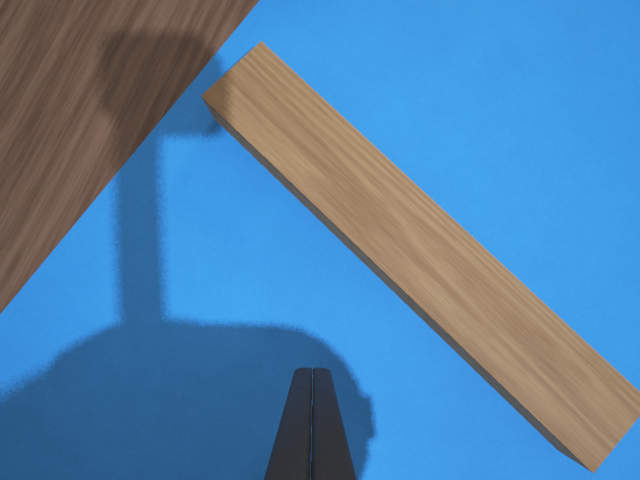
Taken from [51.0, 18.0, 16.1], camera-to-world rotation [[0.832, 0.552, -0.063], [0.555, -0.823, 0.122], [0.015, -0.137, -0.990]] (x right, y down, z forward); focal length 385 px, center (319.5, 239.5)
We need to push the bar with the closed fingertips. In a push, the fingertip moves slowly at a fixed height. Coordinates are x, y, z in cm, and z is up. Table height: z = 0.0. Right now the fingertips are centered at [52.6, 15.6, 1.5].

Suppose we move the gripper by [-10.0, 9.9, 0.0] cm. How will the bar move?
It slides, and turns clockwise by about 15° (seen from above).
